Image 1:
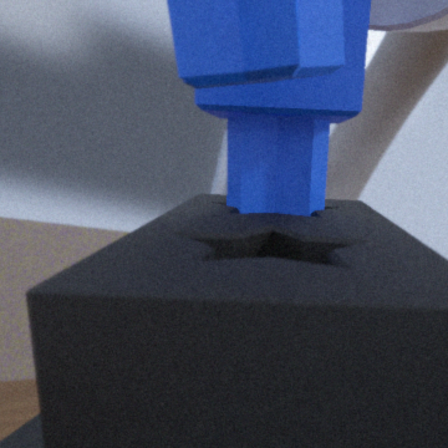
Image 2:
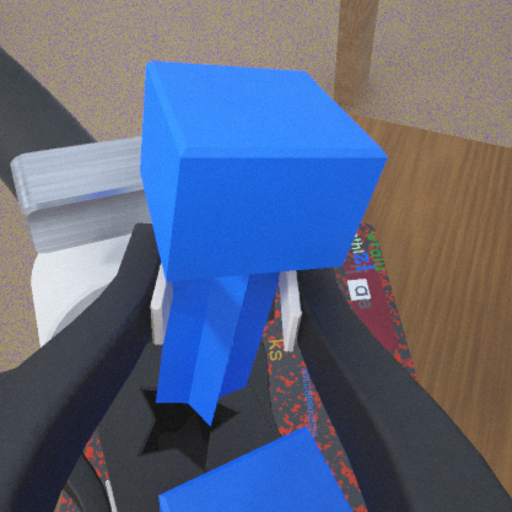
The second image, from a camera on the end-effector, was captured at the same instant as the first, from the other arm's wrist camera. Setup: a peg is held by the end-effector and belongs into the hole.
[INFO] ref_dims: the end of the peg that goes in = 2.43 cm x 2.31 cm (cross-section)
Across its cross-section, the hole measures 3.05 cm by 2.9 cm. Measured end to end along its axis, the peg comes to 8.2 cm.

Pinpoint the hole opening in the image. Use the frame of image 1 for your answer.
(271, 243)
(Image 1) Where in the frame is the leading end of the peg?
(256, 81)
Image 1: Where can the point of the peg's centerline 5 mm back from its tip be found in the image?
(252, 41)
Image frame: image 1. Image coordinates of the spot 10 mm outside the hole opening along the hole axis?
(273, 175)
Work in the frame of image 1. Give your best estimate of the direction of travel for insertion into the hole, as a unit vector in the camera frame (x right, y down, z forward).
[-0.04, 0.95, 0.30]
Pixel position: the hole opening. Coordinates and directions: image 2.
(185, 415)
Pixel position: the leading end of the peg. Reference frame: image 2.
(198, 383)
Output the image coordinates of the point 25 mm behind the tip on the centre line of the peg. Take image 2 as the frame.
(211, 323)
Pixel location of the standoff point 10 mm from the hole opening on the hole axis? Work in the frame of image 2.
(185, 401)
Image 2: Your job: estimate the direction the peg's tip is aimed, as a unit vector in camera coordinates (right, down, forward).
[-0.18, 0.79, 0.59]
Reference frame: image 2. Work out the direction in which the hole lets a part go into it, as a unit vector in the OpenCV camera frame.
[-0.10, 0.70, 0.70]
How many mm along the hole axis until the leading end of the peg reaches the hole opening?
22.5 mm
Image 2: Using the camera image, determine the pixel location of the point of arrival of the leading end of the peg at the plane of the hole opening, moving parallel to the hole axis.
(196, 416)
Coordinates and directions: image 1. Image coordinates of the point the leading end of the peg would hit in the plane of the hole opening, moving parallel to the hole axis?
(252, 240)
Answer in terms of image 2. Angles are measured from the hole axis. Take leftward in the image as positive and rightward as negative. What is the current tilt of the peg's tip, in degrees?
5°
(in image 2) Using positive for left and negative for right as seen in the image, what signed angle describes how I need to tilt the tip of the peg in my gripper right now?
-5°
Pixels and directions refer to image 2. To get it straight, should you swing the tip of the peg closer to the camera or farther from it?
farther
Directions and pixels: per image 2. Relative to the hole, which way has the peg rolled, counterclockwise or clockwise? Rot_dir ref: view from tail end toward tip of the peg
Clockwise
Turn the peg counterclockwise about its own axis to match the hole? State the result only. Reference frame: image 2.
Yes
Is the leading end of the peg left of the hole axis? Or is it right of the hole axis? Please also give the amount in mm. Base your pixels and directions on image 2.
3.2 mm right
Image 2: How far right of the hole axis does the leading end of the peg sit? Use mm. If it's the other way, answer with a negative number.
3.2
